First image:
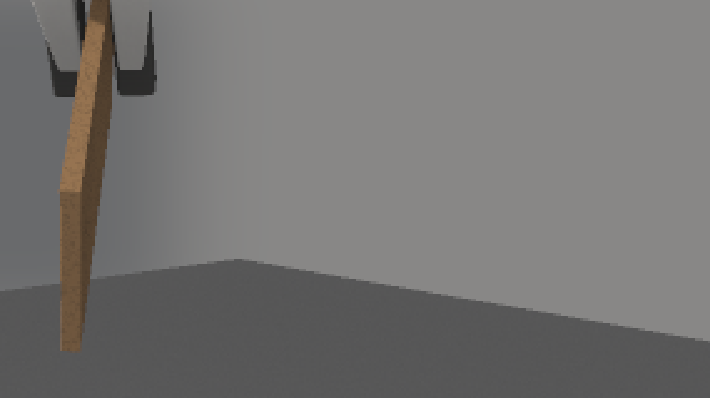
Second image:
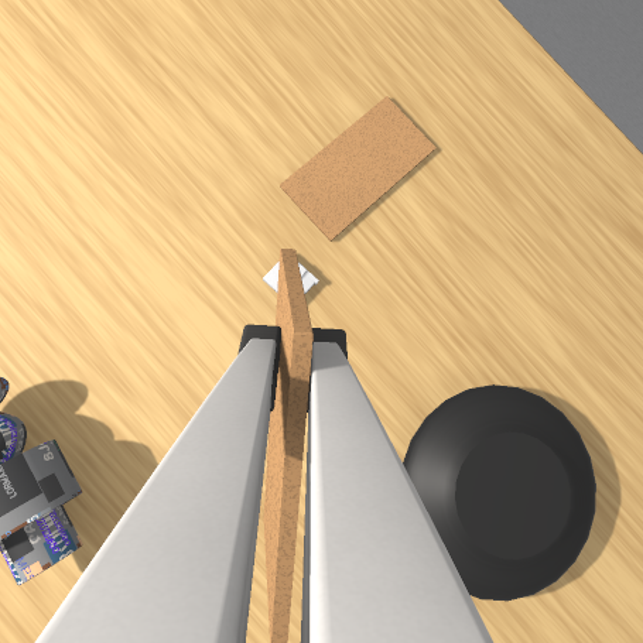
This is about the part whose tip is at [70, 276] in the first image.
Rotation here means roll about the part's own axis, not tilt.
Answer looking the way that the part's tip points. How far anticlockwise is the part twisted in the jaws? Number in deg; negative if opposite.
6
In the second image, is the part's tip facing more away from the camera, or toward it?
Away
